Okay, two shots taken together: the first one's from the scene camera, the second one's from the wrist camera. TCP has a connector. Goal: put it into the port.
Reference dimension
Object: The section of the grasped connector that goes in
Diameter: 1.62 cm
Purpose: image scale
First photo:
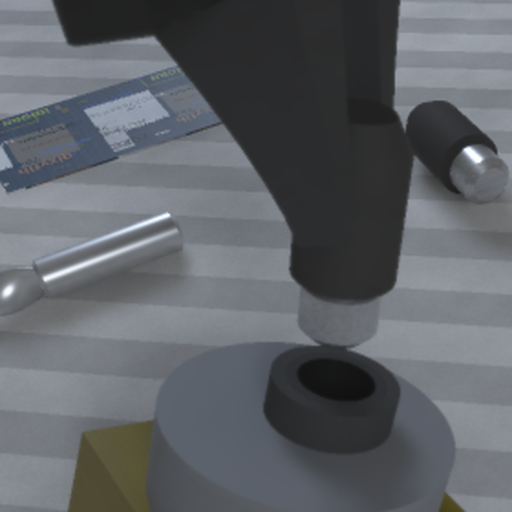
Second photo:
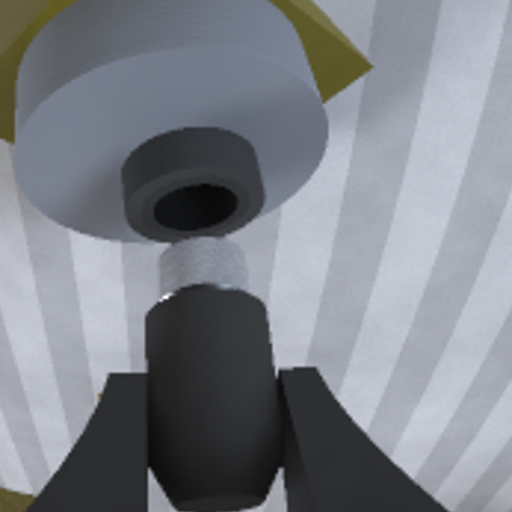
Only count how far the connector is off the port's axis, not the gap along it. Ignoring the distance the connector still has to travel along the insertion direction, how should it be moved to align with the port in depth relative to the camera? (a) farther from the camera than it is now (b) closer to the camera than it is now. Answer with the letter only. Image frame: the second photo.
a
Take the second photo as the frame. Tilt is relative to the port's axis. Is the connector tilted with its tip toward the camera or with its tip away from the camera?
It's tilted 5° with its tip away from the camera.
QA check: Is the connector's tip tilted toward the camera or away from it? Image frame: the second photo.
The tip is tilted 5° away from the camera.
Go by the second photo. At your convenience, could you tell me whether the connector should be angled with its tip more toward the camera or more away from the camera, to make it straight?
Toward
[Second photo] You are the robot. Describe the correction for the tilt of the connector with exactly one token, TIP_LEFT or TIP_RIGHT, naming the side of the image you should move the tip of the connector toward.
TIP_LEFT
